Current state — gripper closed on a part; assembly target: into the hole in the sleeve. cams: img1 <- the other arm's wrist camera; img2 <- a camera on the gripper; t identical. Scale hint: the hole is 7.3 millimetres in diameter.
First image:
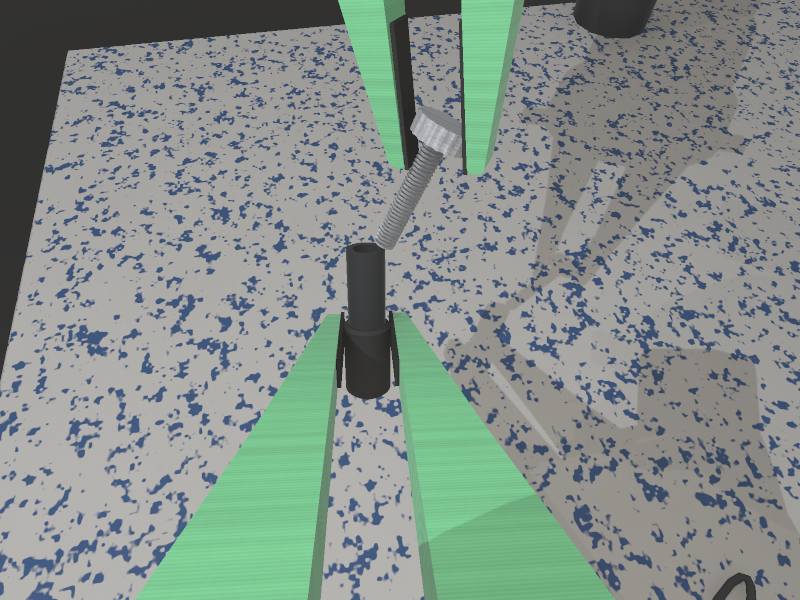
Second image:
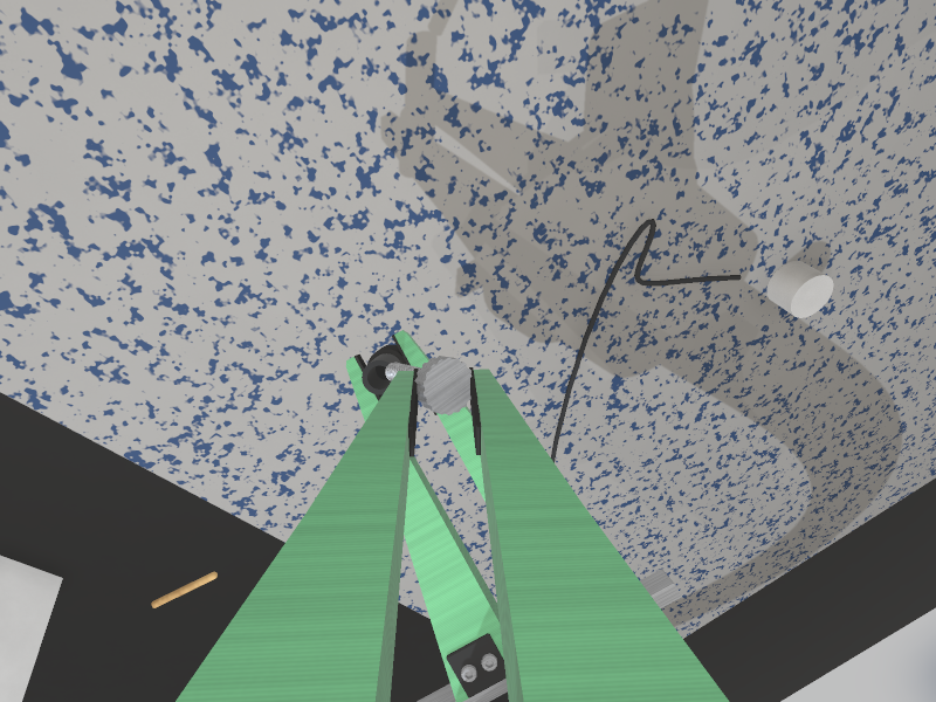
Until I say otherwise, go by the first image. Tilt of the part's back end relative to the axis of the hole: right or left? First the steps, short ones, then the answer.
Tip at (383, 243)
30 mm back along its center line: (436, 143)
If it were straight, that would be at (383, 125)
The difference has a component of 51.5 px right
At about 4.17 px/mm, that's 51.5 / 4.17 = 12.4 mm
Its back end leans asin(12.4 / 30) = 24° that way, so its tip points left
=> Right

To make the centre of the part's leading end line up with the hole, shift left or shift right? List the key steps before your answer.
Tip at (383, 243), hole at (365, 248)
Gap along the axis ≈ 1.4 mm
Pushed straight in, it lands at (383, 248)
Its miss has a component of 18.2 px right
Scale that way ≈ 3.71 px/mm
Offset = 18.2 / 3.71 = 4.9 mm
=> Left

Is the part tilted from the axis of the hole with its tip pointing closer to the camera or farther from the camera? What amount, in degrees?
13 degrees farther

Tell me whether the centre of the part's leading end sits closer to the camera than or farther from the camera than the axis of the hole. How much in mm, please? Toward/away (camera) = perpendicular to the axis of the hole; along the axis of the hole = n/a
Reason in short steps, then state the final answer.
Tip at (383, 243), hole at (365, 248)
Gap along the axis ≈ 1.4 mm
Pushed straight in, it lands at (383, 248)
Its miss has a component of 0.4 px closer to the camera
Scale that way ≈ 1.18 px/mm
Offset = 0.4 / 1.18 = 0.3 mm
=> 0.3 mm closer
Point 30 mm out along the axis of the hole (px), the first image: (363, 131)
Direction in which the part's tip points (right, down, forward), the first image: [-0.43, 0.73, 0.54]
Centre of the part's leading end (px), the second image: (393, 371)
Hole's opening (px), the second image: (379, 377)
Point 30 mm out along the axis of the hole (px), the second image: (366, 393)
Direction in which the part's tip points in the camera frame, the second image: [-0.50, -0.07, 0.86]
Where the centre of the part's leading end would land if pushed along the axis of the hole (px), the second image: (394, 371)
